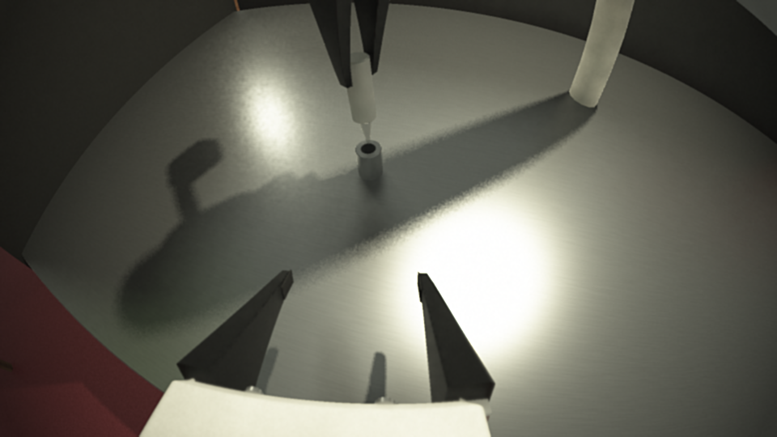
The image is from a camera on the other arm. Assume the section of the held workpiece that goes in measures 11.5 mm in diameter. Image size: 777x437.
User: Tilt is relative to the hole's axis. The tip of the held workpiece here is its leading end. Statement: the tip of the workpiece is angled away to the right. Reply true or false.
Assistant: true
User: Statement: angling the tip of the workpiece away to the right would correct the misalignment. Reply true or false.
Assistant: false
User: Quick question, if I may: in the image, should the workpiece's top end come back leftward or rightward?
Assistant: It should come back 3° rightward.
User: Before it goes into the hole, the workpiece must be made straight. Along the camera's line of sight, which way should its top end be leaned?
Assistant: Toward the camera
